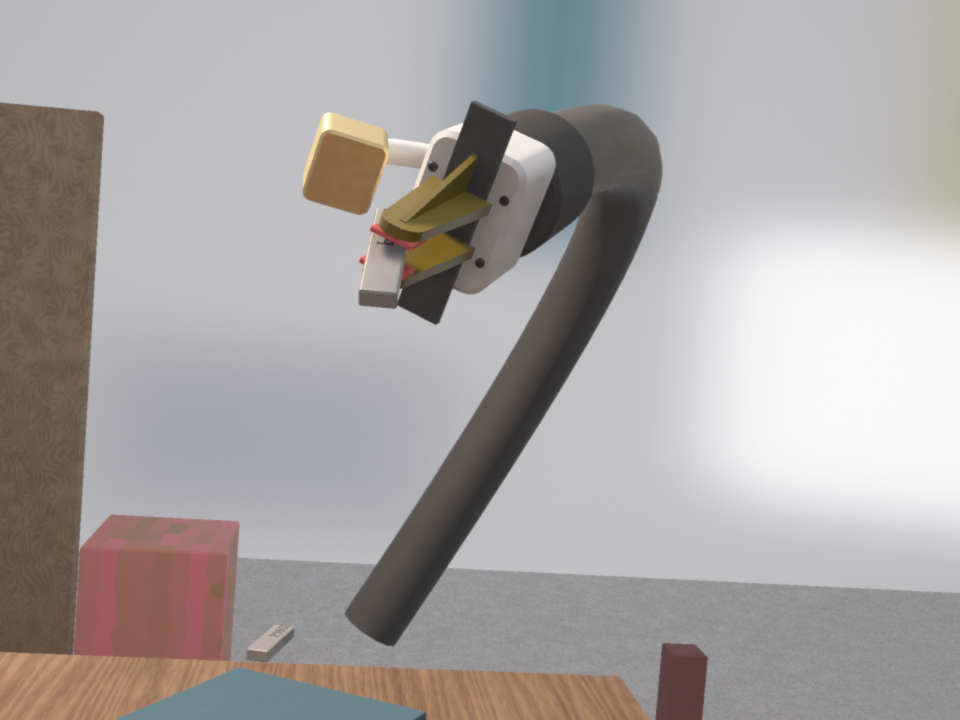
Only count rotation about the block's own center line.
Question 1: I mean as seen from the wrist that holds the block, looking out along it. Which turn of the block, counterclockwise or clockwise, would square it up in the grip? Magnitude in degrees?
Counterclockwise, 16°

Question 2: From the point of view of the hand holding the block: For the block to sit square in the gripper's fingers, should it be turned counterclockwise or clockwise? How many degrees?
Counterclockwise, 16°

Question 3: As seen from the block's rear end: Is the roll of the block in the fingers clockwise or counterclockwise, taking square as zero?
Clockwise

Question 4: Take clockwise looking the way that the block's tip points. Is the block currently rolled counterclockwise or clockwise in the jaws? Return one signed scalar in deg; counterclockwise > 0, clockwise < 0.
-16

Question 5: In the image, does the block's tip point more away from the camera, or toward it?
Toward
